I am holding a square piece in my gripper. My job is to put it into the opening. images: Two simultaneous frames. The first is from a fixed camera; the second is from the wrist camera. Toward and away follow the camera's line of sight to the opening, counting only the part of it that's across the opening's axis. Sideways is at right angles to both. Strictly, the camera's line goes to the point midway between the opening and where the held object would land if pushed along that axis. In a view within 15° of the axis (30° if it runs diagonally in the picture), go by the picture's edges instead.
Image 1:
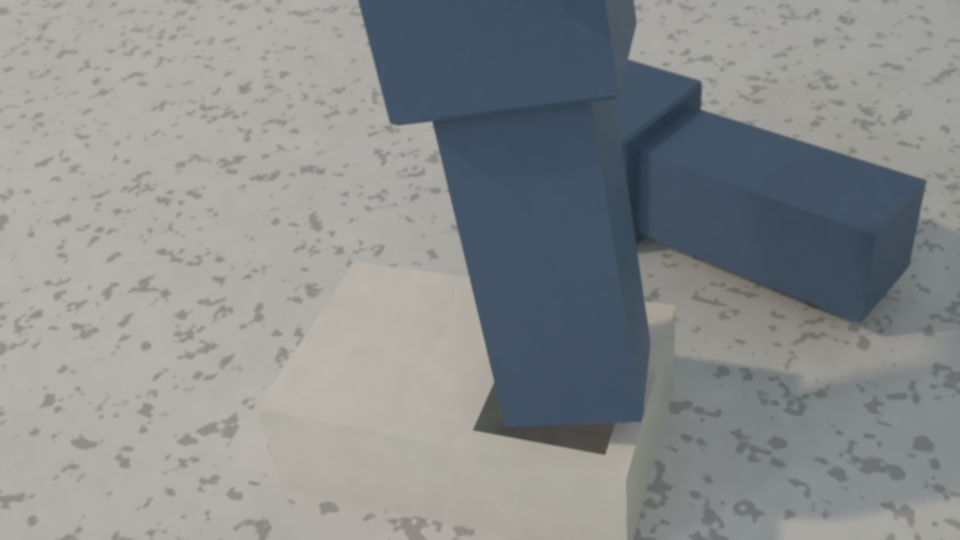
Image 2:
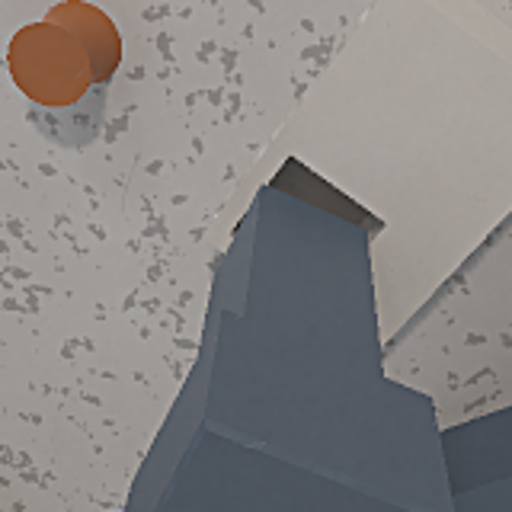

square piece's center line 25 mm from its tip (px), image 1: [561, 285]
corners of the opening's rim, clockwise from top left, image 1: [512, 340], [635, 359], [605, 455], [472, 430]
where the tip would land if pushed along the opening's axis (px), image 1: [581, 398]
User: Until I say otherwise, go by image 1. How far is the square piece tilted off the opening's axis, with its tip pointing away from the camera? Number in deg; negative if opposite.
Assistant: -10
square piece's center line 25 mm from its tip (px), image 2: [286, 305]
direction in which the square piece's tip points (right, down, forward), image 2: [0.00, -0.34, 0.94]
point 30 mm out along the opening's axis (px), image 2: [278, 293]
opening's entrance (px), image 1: [555, 394]
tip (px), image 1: [580, 383]
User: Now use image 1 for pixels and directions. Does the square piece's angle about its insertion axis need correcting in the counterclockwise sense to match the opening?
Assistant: No.
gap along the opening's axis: 5 mm
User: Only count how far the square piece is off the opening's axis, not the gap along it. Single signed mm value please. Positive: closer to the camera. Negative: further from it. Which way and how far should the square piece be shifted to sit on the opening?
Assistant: -2
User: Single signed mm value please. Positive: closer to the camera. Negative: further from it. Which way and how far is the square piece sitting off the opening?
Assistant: 2
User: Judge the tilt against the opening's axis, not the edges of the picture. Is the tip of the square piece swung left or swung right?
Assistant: It's swung right.
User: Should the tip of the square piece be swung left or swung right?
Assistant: It should be swung left.
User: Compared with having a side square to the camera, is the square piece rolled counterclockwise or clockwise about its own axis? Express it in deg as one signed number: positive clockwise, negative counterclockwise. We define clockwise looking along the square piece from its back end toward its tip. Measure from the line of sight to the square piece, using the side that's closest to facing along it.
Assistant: 13
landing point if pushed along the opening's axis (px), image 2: [293, 244]
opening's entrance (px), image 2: [306, 229]
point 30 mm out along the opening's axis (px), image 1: [548, 291]
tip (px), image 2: [289, 253]
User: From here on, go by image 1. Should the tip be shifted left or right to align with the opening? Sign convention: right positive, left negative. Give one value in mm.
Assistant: -6
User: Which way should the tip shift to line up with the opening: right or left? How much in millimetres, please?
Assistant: 6 mm left
